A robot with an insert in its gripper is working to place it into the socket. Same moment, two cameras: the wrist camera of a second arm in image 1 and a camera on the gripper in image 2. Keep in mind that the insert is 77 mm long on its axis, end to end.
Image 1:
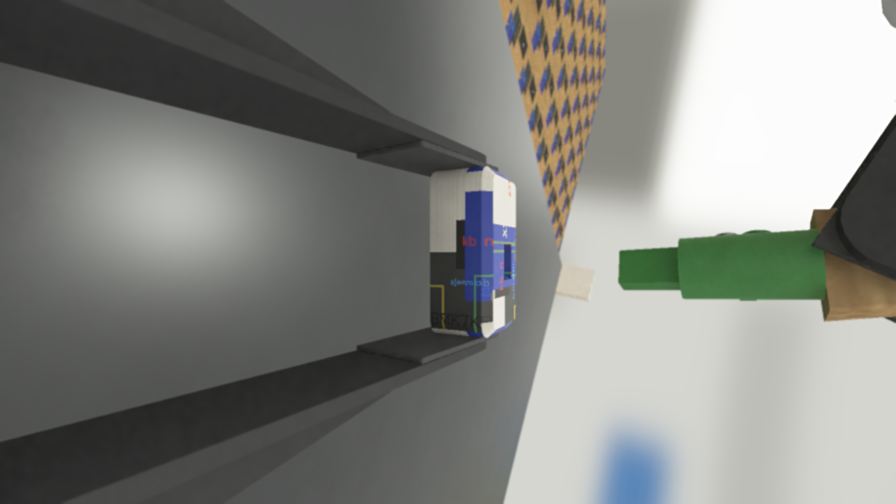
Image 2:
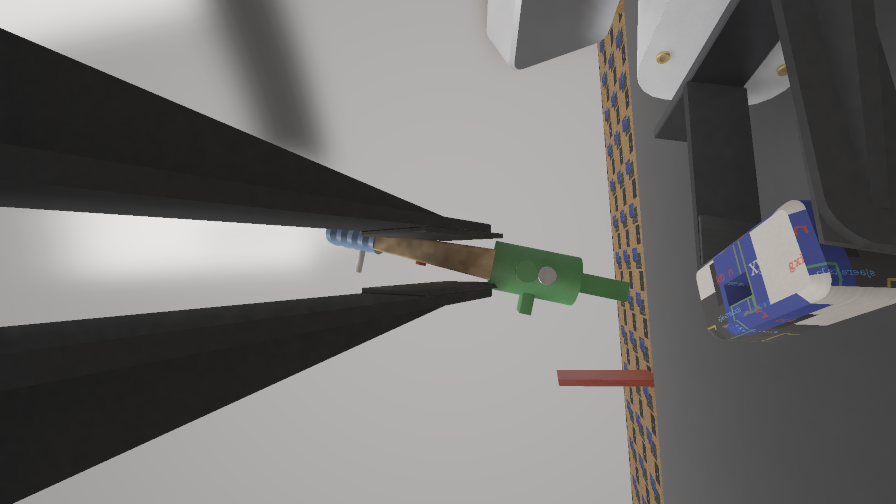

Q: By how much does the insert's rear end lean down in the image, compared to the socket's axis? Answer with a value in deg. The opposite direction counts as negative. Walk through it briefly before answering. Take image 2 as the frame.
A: Tip at (622, 291)
50 mm back along its center line: (433, 252)
If it were straight, that would be at (429, 283)
The difference has a component of 31.4 px up in the image
At about 3.76 px/mm, that's 31.4 / 3.76 = 8.4 mm
Its rear end leans asin(8.4 / 50) = 10° that way, so its tip points down in the image
So: -10
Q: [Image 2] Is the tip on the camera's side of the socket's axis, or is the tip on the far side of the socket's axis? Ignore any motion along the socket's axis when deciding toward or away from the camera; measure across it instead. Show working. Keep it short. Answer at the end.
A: Image 2: tip at (622, 291), socket at (737, 289)
Image 1: tip at (621, 270), socket at (507, 261)
Let g be the gap along the axis, d the offset away from image 2's camera, and s the offset downward in image 2
s ≈ 1.5 mm
In image 2 it looks 23.8 mm out along the axis: 0.85 g + 0.53 d = 23.8
In image 1 it looks 1.7 mm across the axis (down is positive): 0.94 d + 0.33 s = 1.7
Solving: g = 27.2 mm, d = 1.3 mm
So: far side
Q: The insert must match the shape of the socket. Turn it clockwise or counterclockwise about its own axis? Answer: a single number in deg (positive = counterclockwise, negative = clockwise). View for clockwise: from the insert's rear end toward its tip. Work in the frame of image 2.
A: 24
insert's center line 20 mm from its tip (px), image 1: (724, 267)
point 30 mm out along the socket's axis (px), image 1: (634, 263)
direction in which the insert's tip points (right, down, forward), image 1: [-0.81, 0.06, 0.58]
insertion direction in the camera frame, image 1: [-0.90, 0.00, 0.45]
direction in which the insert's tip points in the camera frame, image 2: [0.98, 0.20, -0.08]
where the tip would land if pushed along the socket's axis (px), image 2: (733, 295)
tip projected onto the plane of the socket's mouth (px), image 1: (508, 268)
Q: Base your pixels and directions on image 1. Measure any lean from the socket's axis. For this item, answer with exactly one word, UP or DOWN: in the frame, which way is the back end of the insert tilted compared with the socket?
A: UP
